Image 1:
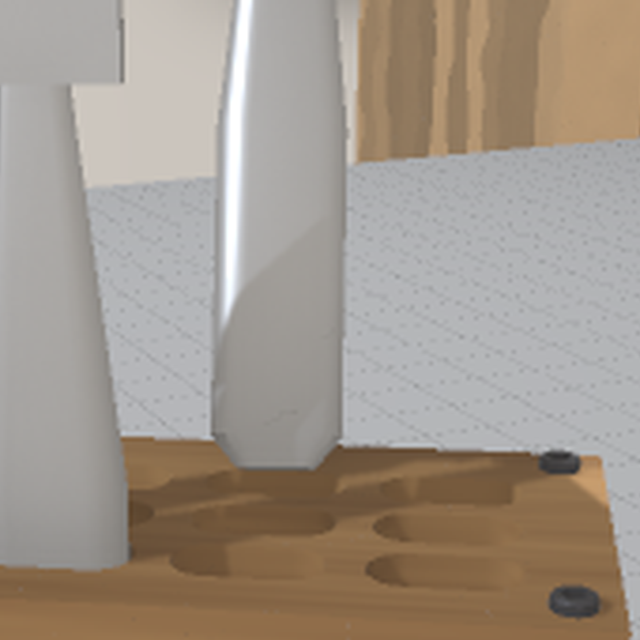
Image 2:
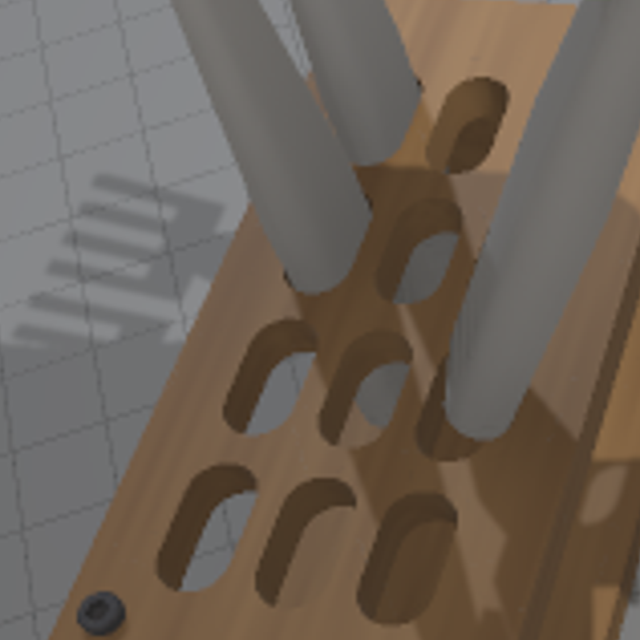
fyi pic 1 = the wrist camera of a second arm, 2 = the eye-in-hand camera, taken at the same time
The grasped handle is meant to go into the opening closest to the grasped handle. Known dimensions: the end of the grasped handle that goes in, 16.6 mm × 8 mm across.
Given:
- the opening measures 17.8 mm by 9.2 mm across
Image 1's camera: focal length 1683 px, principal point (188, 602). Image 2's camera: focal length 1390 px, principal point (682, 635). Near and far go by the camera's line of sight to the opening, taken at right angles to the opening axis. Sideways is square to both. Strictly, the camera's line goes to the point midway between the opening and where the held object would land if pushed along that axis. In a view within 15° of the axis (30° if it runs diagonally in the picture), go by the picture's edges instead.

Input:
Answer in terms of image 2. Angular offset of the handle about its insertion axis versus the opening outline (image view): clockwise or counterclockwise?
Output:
counterclockwise

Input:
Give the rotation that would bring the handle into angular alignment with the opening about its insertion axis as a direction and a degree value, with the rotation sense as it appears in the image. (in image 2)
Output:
clockwise 12 deg

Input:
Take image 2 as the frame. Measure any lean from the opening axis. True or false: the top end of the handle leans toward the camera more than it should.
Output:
True

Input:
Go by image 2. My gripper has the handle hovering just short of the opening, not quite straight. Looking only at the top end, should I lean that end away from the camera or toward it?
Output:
Away from the camera.

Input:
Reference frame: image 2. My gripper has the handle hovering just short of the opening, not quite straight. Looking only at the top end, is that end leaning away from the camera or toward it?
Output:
Toward the camera.

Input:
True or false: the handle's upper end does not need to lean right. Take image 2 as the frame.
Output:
true

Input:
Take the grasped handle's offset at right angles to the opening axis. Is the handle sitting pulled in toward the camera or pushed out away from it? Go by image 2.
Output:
Pulled in toward the camera, 1.0 mm.

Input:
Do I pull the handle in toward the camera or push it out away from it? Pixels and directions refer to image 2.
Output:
Push it out away from the camera, 1.0 mm.

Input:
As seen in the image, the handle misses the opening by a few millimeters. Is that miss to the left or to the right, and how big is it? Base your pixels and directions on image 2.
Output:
To the right, 1.5 mm

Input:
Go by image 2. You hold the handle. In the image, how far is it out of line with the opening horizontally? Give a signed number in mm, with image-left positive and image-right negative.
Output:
-1.5 mm
